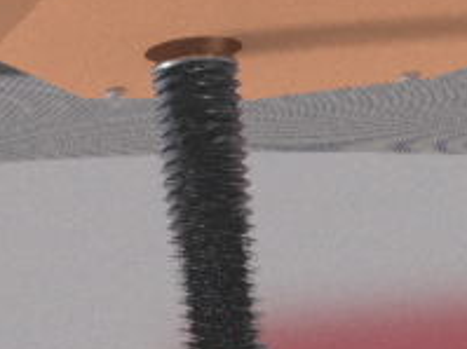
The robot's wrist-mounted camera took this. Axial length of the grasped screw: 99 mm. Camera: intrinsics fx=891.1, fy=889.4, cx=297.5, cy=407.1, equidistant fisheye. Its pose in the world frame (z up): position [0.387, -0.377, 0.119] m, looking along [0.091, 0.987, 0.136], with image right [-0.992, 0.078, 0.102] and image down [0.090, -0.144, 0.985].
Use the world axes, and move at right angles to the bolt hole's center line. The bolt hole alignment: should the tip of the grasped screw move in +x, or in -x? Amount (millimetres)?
0 mm
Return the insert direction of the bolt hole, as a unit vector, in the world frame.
[0.00, 0.00, -1.00]
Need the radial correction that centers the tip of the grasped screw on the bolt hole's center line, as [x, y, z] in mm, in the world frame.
[-0.1, 0.1, 0.0]
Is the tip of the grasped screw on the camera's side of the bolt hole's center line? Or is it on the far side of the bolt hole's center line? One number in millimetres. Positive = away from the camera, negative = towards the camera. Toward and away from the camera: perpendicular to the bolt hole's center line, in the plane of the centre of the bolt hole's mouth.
0
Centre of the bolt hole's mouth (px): [193, 50]
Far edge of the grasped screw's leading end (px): [195, 74]
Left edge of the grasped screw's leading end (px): [153, 69]
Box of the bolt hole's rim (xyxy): [144, 36, 242, 63]
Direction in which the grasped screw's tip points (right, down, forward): [-0.11, -0.98, -0.14]
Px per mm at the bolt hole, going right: 5.7
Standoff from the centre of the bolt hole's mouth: 3 mm
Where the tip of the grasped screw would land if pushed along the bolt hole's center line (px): [192, 50]
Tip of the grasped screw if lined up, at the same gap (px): [194, 64]
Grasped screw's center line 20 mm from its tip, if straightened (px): [204, 174]
